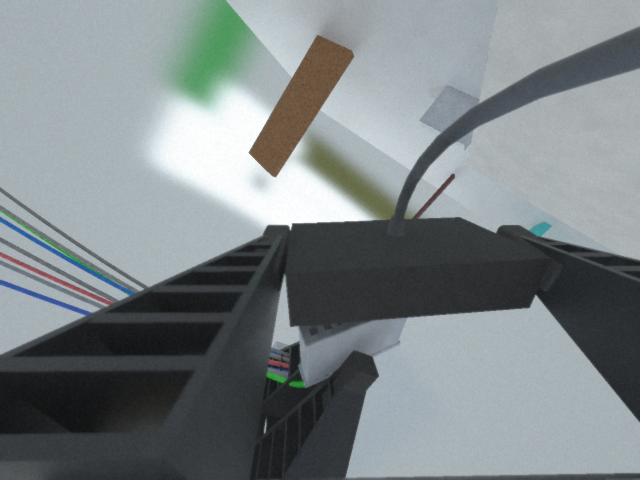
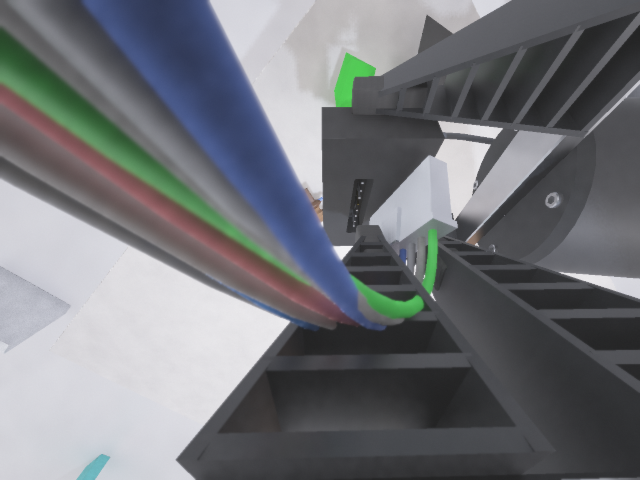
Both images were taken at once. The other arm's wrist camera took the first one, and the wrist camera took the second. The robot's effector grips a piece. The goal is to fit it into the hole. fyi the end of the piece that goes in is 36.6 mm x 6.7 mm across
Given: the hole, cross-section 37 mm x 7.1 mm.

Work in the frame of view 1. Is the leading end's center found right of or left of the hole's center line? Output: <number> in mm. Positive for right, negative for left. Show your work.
Leading end at x=358, y=314, hole at x=390, y=275
Gap along the axis ≈ 4.5 mm
Pushed straight in, it lands at x=359, y=302
Its miss has a component of 27.7 px left
Scale that way ≈ 3.14 px/mm
Offset = 27.7 / 3.14 = 8.8 mm
So: -8.8

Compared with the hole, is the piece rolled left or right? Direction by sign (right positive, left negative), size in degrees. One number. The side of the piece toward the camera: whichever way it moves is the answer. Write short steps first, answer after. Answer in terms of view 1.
Across its leading end, its midline runs from x=301, y=335 to x=406, y=296
Matched to the hole, that would run from x=298, y=318 to x=416, y=310
So it's rolled about 18° right
So: 18

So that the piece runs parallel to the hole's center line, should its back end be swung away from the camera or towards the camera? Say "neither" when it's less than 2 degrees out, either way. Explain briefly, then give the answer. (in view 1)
Leading end at x=358, y=314
20 mm back along its center line: x=352, y=349
If it were straight, that would be at x=355, y=360
The difference has a component of 9.3 px away from the camera
At about 2.41 px/mm, that's 9.3 / 2.41 = 3.9 mm
Its back end leans asin(3.9 / 20) = 11° that way, so its leading end points towards the camera
So: Towards

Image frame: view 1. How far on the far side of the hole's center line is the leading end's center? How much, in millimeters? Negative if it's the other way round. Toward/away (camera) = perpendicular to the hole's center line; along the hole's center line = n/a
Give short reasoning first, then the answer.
View 1: leading end at x=358, y=314, hole at x=390, y=275
View 2: leading end at x=401, y=195, hole at x=357, y=210
Let g be the gap along the axis, d the offset away from view 1's camera, and s the offset to the right in view 1
s ≈ -8.8 mm
In view 1 it looks 13.2 mm out along the axis: 0.86 g - 0.5 d - 0.03 s = 13.2
In view 2 it looks 16.3 mm across the axis (right is positive): -0.99 d + 0.17 s = 16.3
Solving: g = 4.6 mm, d = -18.0 mm
So: -18.0

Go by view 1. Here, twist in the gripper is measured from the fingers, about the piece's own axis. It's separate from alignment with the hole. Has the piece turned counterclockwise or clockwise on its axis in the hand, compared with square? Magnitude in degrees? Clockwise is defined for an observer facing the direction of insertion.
Clockwise, 18 degrees

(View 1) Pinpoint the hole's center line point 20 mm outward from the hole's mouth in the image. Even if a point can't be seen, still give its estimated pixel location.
x=384, y=318

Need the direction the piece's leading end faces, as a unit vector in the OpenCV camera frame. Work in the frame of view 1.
[0.03, -0.81, -0.58]

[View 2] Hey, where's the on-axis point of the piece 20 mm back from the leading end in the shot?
x=399, y=242

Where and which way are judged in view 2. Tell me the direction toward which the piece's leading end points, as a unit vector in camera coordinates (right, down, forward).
[0.19, -0.86, 0.48]

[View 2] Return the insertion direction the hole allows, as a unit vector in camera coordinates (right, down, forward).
[-0.02, -0.88, 0.48]

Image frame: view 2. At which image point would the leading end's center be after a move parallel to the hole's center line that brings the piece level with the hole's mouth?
x=399, y=186

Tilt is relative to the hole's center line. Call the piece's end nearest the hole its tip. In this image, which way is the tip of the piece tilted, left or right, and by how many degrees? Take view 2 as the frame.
Right, 11 degrees

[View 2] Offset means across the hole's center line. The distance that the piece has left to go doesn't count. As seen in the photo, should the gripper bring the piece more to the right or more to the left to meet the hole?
It should bring it more to the left.
